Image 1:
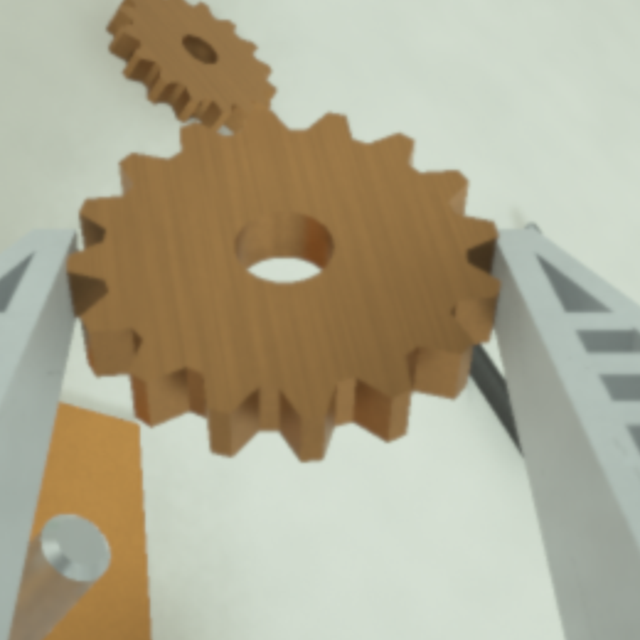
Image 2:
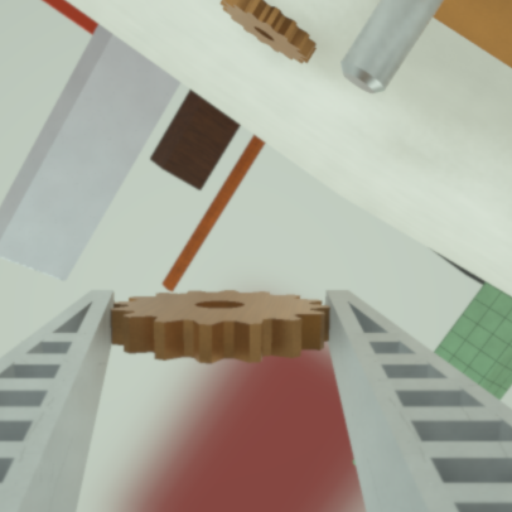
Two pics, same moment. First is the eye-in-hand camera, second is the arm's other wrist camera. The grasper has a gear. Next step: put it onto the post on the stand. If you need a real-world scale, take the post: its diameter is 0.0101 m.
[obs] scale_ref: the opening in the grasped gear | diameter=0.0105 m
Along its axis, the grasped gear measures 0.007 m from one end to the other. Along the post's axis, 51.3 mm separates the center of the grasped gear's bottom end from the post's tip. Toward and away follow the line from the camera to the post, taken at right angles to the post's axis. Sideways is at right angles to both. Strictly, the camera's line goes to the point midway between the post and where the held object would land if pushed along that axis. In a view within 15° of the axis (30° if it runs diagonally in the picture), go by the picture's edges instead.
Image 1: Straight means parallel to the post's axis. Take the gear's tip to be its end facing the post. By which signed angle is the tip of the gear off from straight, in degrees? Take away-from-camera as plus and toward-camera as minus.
+19.6°
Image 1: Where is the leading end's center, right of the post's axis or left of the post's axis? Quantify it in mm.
left, 1.1 mm
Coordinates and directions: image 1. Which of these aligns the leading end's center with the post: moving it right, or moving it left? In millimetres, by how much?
right, 1.1 mm
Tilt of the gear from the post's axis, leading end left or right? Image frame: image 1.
right
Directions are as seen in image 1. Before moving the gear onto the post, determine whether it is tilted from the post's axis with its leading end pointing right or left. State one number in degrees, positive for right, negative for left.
26.2
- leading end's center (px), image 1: (284, 292)
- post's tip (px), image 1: (81, 541)
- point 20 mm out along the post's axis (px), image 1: (153, 457)
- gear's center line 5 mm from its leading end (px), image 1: (284, 259)
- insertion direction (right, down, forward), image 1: [-0.53, 0.62, 0.57]
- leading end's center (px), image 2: (219, 304)
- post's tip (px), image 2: (358, 83)
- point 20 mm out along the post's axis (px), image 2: (300, 173)
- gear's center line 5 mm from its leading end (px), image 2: (219, 327)
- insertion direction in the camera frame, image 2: [0.53, -0.82, -0.21]
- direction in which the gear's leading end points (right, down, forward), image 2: [0.00, -0.98, -0.18]
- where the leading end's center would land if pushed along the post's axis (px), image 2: (360, 85)
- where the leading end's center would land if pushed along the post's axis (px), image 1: (76, 534)
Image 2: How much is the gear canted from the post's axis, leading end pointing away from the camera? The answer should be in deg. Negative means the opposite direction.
0.3
